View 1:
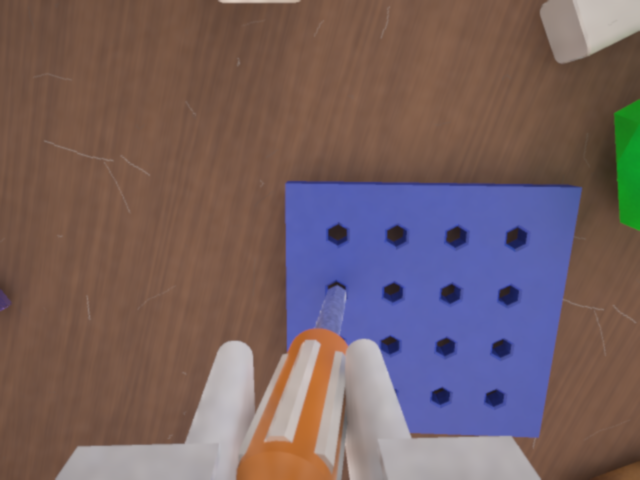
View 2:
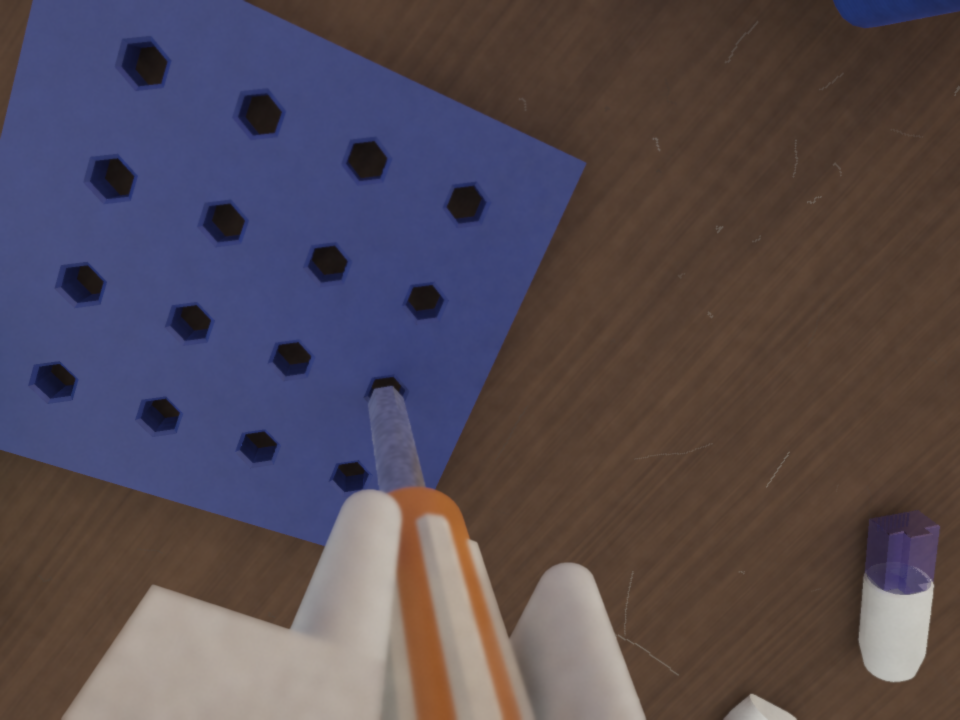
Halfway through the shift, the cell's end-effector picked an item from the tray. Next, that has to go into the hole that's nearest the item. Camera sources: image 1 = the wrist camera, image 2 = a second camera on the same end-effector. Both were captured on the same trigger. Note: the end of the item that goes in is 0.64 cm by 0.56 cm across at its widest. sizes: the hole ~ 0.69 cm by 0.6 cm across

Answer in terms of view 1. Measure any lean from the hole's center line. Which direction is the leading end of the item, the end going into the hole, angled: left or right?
right
